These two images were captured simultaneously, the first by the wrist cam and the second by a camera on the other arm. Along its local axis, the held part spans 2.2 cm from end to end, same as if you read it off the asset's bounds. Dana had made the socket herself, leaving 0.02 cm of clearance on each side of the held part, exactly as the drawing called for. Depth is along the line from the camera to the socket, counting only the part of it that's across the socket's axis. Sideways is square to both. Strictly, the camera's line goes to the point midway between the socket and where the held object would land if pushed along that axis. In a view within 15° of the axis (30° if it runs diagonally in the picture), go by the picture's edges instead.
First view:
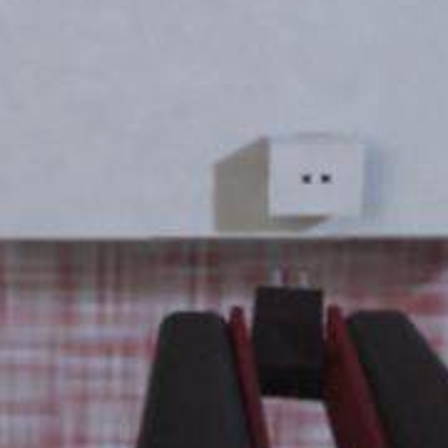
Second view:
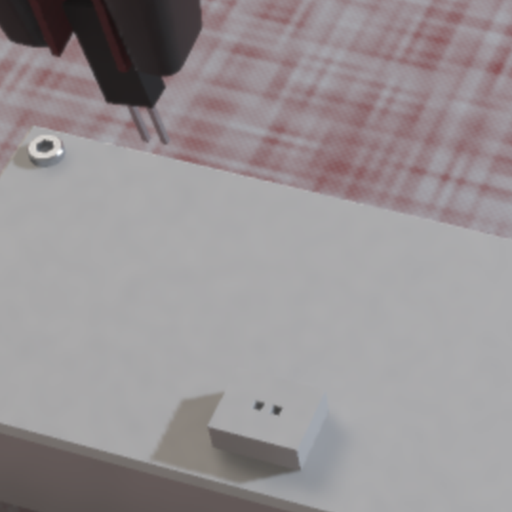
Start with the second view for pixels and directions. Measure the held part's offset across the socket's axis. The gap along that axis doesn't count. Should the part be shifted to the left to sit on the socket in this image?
No

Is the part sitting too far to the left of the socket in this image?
Yes

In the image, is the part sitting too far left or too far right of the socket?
Left

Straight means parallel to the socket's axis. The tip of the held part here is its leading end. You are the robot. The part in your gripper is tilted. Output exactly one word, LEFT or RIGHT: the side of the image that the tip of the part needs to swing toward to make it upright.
LEFT

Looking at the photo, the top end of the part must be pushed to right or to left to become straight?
right

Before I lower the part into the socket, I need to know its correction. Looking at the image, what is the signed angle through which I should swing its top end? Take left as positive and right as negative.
-8°

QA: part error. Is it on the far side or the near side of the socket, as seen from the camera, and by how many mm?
Far side, 9 mm

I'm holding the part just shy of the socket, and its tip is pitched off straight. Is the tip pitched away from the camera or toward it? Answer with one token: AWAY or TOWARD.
TOWARD

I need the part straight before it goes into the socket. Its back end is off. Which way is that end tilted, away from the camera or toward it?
Away from the camera.

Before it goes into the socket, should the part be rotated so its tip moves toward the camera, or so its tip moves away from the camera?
It should be rotated so its tip moves away from the camera.
